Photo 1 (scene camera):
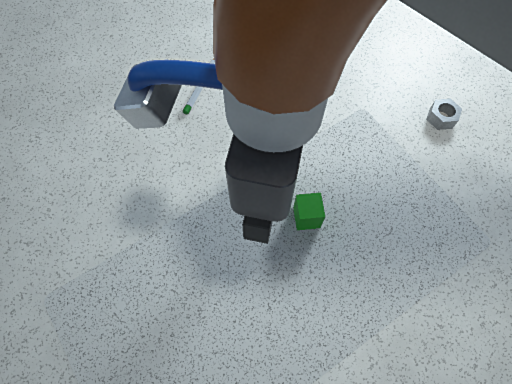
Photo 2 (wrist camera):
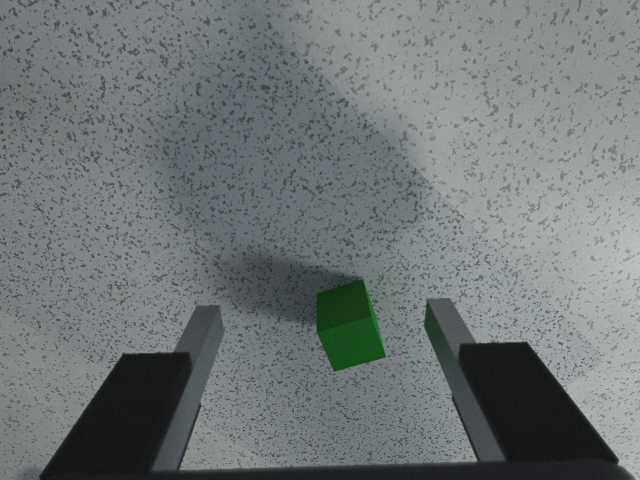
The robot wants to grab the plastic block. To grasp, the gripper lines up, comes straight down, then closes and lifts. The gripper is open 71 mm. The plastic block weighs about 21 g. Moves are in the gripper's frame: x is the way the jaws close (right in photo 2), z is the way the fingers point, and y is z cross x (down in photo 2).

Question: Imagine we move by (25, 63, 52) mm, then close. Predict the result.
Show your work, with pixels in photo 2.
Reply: Open fingertips: (305, 354) and (435, 350)
Their height above the table: 15 mm
Way in: clear.
The fingers overlap it by 19 mm from their tips.
They only catch its edge, so the first finger pushes it aside.
Answer: A finger catches its edge, and pushes it aside.

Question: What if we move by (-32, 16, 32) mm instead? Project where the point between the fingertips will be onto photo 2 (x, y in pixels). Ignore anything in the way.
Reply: (252, 304)

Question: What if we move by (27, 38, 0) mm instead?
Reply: (395, 392)

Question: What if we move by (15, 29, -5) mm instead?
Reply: (365, 387)

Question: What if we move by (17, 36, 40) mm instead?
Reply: (359, 326)

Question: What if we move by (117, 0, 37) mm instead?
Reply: (587, 257)

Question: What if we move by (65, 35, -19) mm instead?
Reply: (516, 425)

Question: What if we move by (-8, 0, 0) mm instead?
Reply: (300, 315)

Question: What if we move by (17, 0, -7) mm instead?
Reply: (373, 325)
